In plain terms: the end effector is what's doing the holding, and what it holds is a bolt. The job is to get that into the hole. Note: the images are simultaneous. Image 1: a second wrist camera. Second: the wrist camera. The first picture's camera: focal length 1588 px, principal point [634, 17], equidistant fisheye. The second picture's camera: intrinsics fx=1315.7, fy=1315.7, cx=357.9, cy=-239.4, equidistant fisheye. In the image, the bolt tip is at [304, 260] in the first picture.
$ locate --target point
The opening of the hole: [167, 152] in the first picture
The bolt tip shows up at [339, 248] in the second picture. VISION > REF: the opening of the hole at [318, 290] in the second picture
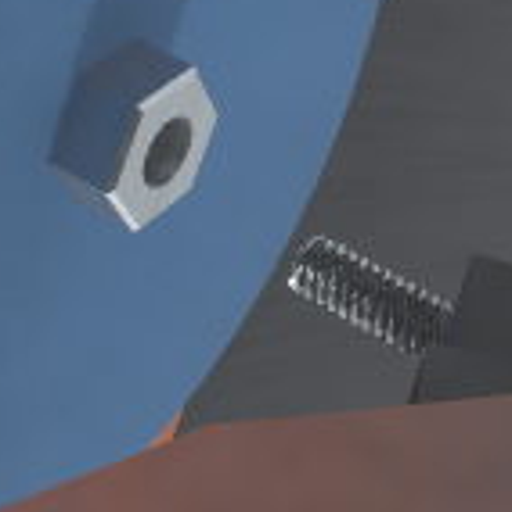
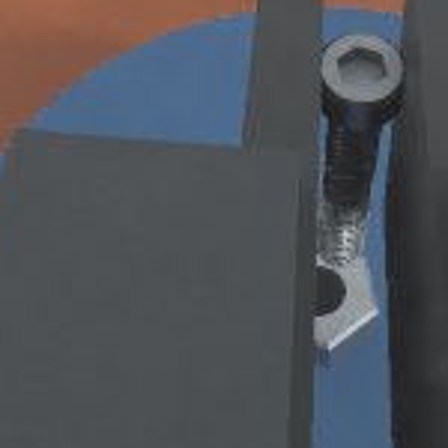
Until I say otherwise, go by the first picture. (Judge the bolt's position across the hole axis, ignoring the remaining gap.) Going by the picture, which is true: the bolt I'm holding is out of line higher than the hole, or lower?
lower
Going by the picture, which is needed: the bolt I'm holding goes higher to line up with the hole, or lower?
higher
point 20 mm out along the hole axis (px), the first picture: [433, 286]
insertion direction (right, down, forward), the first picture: [-0.89, -0.37, 0.26]
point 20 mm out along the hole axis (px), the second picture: [317, 191]
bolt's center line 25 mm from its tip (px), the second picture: [358, 92]
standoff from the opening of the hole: 11.9 mm
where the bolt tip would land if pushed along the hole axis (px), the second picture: [337, 302]
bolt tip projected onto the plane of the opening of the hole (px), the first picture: [153, 181]
